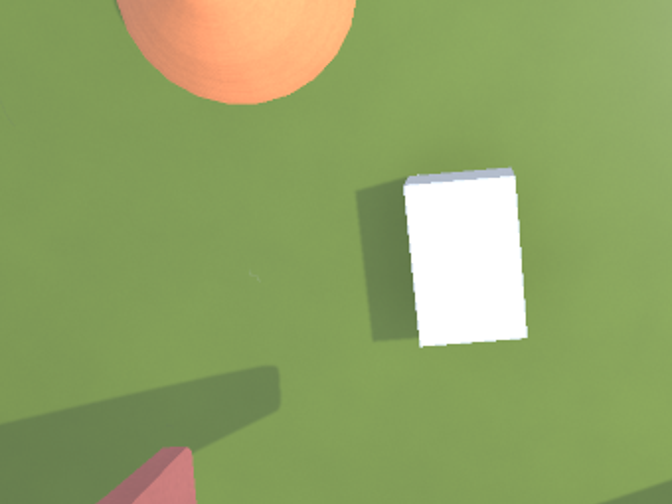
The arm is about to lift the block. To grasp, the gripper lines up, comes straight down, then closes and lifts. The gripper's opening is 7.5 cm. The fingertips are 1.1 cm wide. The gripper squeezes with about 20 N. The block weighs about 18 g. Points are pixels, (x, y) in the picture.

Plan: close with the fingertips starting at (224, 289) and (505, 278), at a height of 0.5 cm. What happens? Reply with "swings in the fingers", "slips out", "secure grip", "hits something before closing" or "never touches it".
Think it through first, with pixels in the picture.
Way in: a finger hits the block at (516, 274).
Answer: hits something before closing
